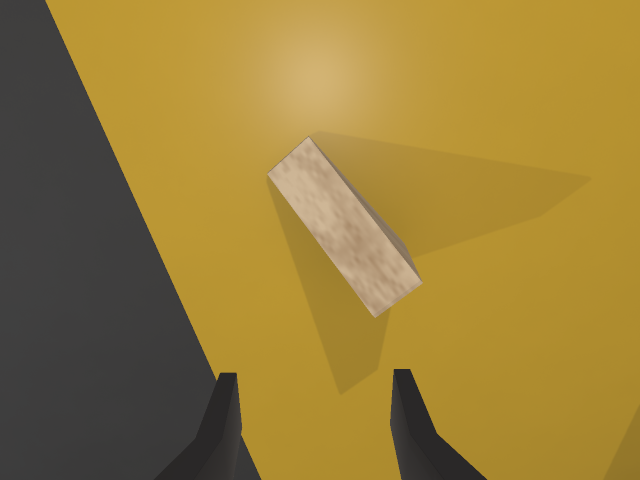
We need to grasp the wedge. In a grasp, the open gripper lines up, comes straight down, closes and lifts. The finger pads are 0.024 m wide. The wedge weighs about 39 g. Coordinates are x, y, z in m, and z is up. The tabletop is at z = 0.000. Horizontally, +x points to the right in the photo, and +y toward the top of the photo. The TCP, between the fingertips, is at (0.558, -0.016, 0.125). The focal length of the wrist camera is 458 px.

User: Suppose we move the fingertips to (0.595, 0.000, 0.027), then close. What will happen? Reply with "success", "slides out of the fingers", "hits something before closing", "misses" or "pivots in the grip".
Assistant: hits something before closing
